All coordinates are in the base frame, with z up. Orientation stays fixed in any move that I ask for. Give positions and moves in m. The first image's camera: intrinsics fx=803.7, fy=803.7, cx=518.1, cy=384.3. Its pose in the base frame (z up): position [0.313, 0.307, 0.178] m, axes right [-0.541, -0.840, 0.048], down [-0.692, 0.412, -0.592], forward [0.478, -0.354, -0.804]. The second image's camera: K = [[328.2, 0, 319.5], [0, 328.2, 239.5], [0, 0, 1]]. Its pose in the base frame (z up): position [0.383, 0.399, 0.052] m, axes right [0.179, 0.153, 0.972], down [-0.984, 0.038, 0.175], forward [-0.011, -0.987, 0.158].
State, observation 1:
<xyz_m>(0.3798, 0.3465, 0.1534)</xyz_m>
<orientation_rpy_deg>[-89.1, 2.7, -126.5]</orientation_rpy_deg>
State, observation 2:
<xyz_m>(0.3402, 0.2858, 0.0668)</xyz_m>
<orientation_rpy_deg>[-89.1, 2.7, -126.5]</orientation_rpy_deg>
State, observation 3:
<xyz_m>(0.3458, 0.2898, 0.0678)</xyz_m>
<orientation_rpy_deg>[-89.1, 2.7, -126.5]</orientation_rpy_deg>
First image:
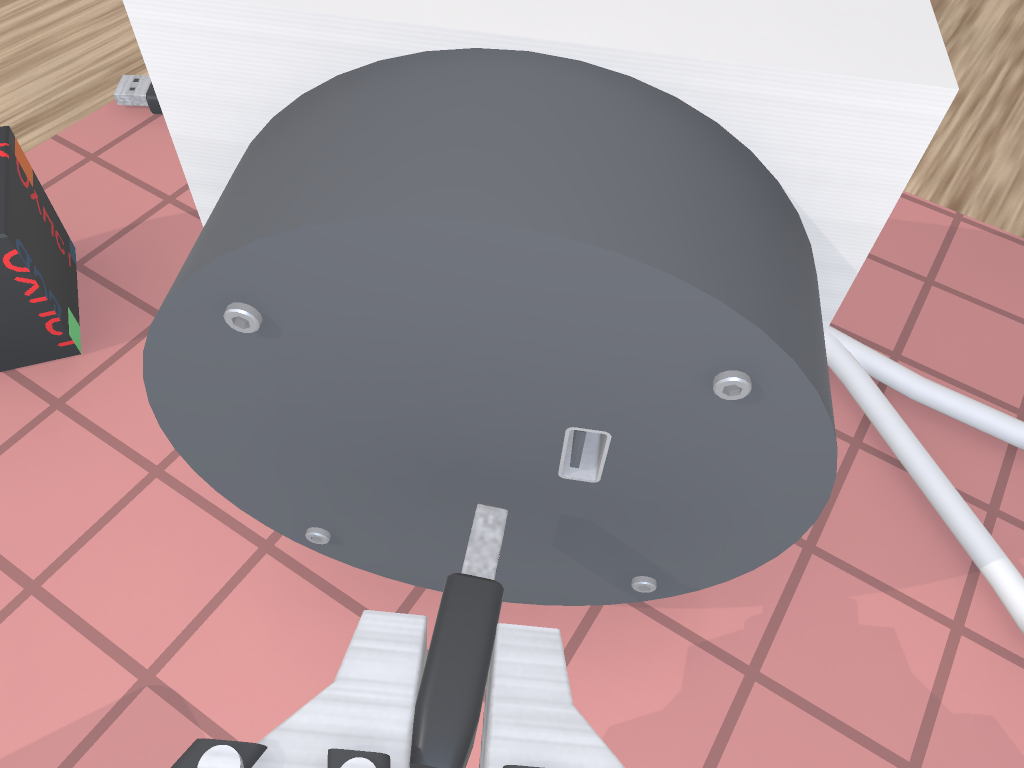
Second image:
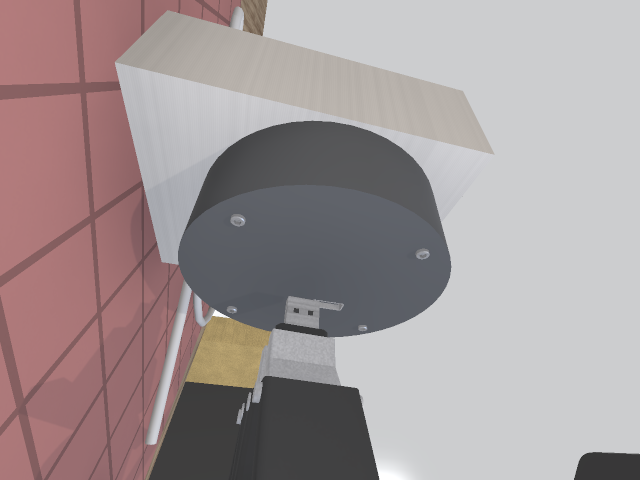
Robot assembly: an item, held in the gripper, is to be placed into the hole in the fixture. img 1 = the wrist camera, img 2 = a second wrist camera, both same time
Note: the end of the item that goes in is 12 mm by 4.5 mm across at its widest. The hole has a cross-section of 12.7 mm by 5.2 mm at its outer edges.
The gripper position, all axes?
(0.3458, 0.2898, 0.0678)
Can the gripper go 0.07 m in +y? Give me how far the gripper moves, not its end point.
(0.0000, 0.0700, 0.0000)
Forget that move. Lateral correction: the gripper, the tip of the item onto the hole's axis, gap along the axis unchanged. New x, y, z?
(0.3379, 0.2806, 0.0800)
